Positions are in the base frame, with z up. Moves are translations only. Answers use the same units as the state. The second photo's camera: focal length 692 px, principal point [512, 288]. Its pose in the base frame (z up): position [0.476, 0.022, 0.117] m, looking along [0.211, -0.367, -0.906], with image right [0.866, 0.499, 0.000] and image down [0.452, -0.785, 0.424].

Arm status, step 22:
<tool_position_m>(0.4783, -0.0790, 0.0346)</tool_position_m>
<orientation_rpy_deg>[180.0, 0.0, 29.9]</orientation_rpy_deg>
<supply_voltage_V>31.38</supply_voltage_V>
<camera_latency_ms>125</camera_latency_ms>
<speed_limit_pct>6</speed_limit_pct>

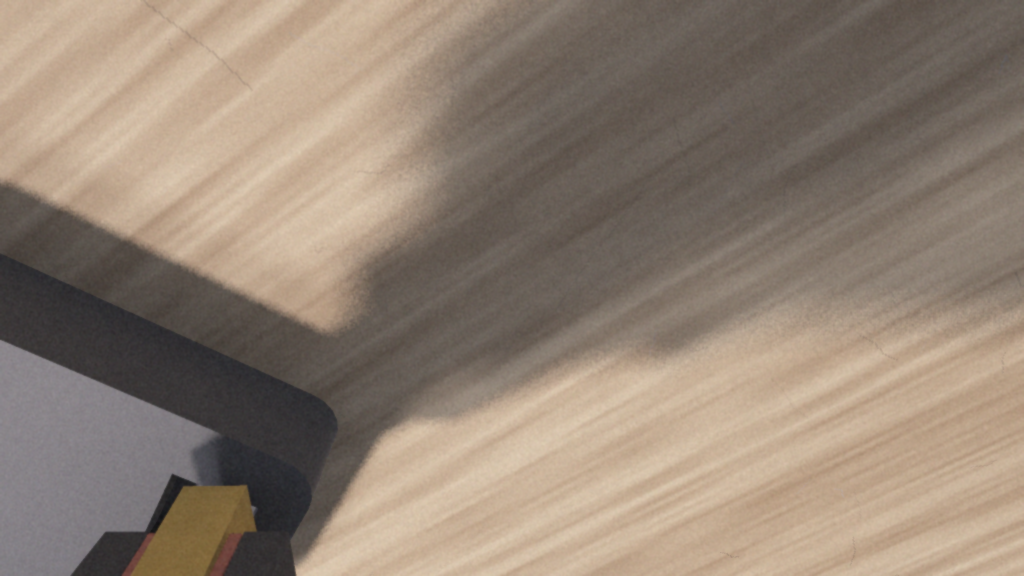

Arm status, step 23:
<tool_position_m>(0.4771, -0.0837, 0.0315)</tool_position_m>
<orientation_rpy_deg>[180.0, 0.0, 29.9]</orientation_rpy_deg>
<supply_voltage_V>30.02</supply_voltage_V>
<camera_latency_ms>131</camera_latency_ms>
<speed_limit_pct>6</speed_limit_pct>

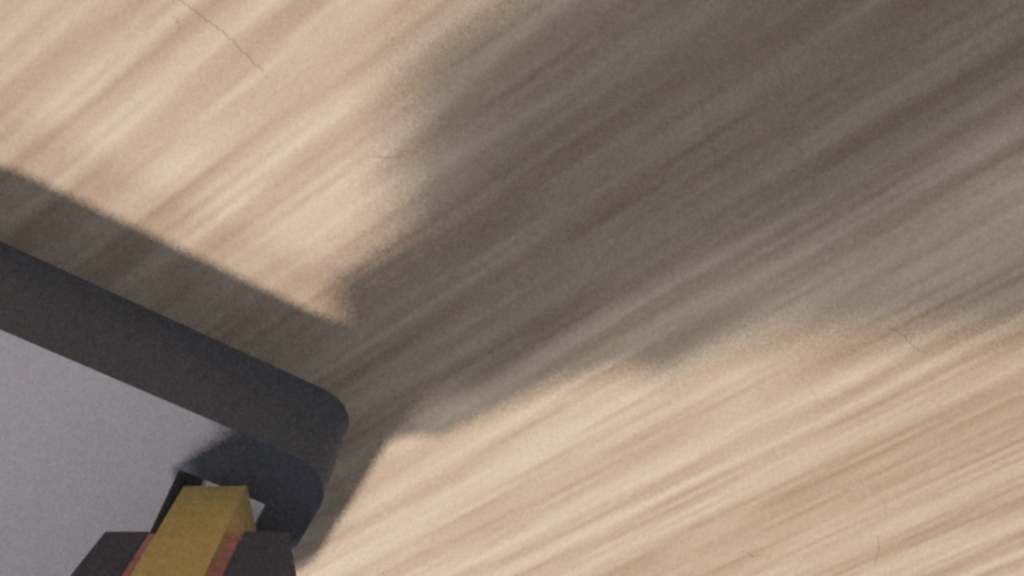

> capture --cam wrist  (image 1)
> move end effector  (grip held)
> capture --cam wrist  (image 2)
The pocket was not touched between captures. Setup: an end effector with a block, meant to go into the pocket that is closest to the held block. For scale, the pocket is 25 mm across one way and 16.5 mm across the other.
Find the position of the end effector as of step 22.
(0.4783, -0.0790, 0.0346)
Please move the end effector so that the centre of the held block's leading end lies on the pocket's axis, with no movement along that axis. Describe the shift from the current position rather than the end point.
(-0.0033, -0.0049, 0.0000)
